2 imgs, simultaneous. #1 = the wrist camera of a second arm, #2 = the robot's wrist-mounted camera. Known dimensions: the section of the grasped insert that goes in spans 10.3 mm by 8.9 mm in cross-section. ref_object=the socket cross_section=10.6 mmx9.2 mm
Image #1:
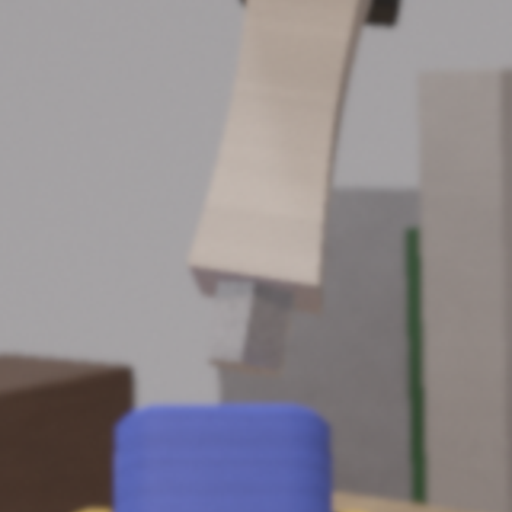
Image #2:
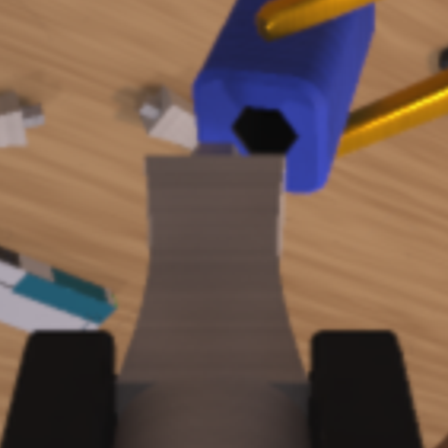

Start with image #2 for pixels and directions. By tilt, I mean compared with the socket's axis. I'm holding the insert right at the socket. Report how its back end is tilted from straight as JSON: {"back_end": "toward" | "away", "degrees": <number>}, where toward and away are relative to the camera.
{"back_end": "toward", "degrees": 16}
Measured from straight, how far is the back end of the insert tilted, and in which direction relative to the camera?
16°, toward the camera
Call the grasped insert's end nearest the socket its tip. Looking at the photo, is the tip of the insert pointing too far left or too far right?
It's pointing too far left.
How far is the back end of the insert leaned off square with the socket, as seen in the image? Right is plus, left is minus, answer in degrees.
12°
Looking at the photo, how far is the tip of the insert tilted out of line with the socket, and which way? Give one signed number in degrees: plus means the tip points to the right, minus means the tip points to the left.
-12°
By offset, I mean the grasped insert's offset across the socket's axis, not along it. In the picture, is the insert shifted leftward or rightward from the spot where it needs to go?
It's shifted leftward.
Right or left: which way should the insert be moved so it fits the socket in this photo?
right
